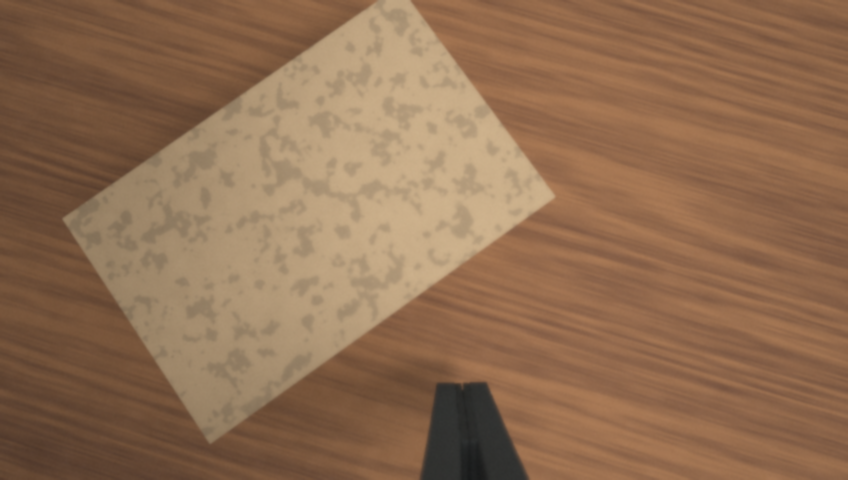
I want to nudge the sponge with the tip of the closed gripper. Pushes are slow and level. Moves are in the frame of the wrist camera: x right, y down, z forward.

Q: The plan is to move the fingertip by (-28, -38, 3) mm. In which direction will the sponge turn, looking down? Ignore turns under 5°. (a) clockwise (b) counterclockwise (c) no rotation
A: c
